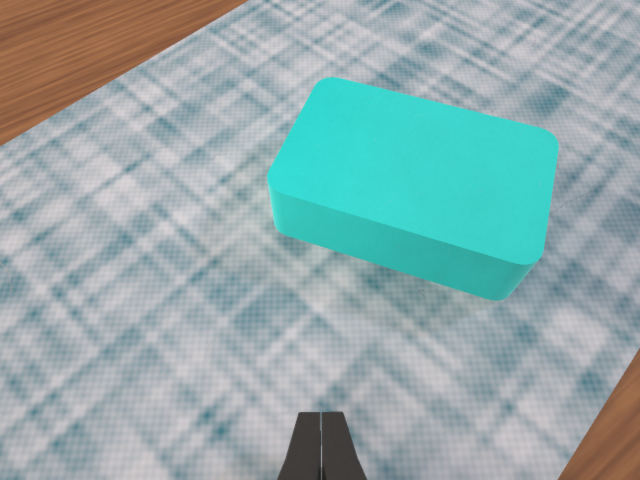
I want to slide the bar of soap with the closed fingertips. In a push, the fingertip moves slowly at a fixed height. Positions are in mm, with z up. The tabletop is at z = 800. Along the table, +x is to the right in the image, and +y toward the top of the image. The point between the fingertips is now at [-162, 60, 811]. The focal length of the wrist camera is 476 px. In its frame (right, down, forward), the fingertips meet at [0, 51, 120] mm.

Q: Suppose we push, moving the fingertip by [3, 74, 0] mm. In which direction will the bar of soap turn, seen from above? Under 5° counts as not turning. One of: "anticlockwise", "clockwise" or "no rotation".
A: clockwise
